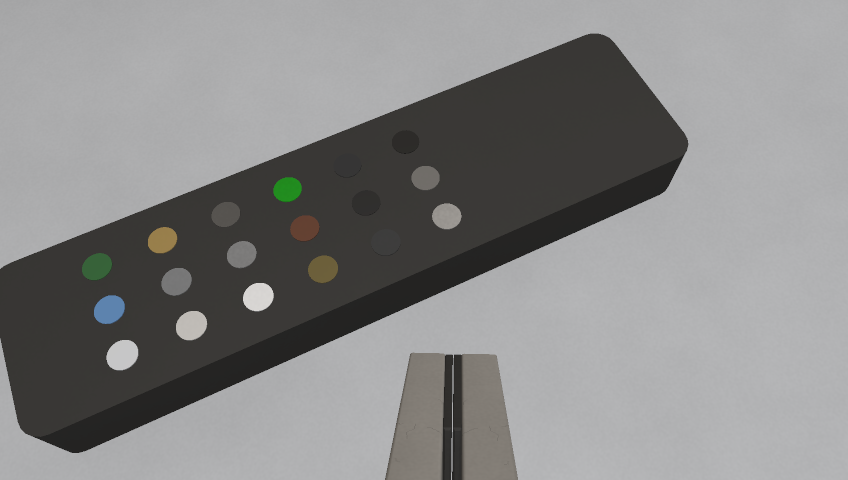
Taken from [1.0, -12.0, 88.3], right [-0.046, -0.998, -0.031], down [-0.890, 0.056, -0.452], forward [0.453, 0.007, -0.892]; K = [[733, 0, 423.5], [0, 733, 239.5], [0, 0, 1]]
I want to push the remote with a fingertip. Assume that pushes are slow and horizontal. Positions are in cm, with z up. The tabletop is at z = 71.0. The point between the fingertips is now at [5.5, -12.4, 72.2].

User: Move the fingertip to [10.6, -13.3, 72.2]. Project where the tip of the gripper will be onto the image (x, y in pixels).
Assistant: [476, 186]

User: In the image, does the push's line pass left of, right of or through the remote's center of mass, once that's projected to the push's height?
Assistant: Right of it

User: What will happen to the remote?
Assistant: It slides, and turns counterclockwise by about 15° (seen from above).

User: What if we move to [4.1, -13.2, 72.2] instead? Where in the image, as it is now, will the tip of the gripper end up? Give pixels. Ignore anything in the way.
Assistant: [497, 444]
